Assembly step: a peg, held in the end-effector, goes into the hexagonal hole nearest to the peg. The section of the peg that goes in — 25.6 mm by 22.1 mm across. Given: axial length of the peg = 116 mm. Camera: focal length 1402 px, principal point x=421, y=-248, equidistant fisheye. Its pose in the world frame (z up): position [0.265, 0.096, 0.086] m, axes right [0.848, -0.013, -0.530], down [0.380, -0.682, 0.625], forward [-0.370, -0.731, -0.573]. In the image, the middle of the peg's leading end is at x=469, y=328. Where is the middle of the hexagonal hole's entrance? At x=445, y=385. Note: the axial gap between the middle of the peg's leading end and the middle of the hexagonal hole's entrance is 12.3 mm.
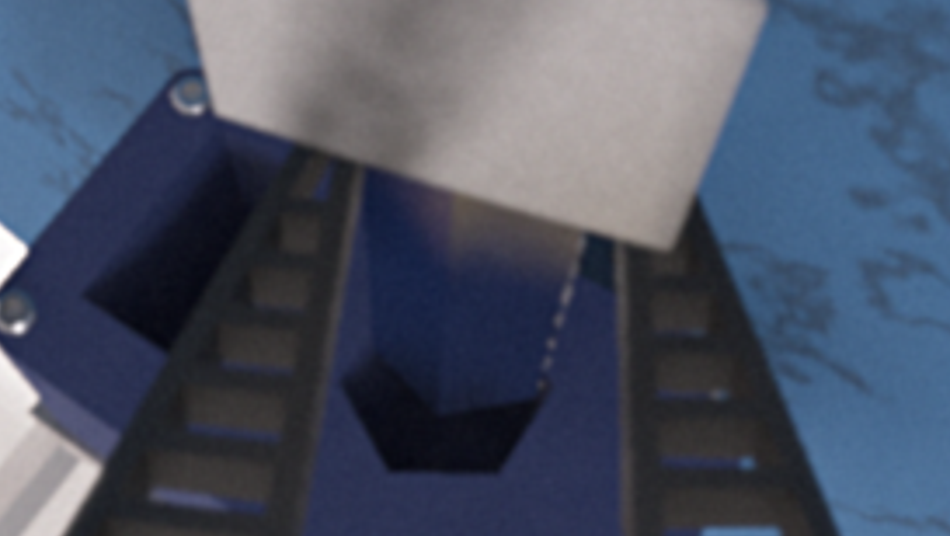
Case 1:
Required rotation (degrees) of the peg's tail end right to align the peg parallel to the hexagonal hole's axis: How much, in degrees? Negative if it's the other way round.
-1
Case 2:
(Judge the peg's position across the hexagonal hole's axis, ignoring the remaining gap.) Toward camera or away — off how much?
4.3 mm away from the camera.
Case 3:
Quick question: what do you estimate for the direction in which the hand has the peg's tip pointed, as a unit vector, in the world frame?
[-0.02, -1.00, 0.01]
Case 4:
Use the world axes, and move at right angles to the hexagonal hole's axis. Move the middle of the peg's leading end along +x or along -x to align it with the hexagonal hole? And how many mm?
-x, 0.4 mm
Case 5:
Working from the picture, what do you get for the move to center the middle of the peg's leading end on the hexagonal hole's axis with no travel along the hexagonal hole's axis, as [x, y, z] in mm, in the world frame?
[-0.4, 0.0, 5.1]
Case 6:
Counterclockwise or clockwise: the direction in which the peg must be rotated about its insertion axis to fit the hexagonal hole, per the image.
clockwise
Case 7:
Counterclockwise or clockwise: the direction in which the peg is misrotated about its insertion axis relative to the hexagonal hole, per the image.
counterclockwise
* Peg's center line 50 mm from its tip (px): x=488, y=163
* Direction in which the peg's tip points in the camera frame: [-0.01, 0.68, 0.73]
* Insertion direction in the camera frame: [0.01, 0.68, 0.73]
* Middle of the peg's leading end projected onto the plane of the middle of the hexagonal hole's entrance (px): x=467, y=357
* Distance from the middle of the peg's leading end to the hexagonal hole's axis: 5.1 mm
